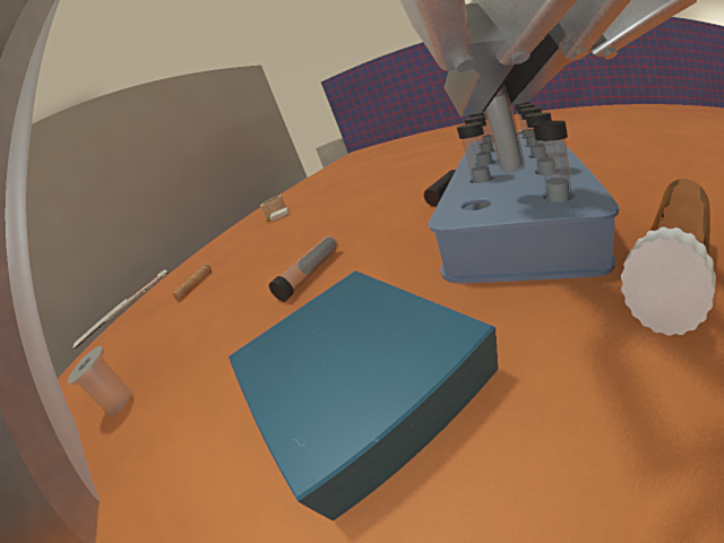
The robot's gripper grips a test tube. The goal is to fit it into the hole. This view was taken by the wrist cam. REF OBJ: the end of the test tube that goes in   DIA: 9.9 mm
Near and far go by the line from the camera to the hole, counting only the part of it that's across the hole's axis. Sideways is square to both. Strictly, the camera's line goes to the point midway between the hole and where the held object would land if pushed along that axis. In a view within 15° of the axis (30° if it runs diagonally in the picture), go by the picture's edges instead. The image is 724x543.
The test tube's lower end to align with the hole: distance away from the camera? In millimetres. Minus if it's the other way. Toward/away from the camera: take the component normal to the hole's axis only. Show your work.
Tip at (512, 168), hole at (476, 203)
Gap along the axis ≈ 11.7 mm
Pushed straight in, it lands at (517, 199)
Its miss has a component of 1.2 px nearer to the camera
Scale that way ≈ 0.95 px/mm
Offset = 1.2 / 0.95 = 1.3 mm
Answer: 1.3
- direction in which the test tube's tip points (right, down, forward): [0.36, 0.81, 0.45]
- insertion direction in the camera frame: [0.33, 0.83, 0.46]
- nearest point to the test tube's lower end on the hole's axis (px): (470, 174)
